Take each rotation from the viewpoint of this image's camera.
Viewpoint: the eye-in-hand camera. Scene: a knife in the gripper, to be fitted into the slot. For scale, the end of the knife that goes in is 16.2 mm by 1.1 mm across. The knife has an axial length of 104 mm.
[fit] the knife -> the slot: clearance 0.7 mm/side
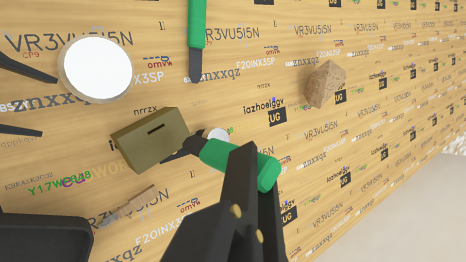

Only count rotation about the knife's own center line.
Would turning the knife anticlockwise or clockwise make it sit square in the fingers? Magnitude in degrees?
10 deg clockwise
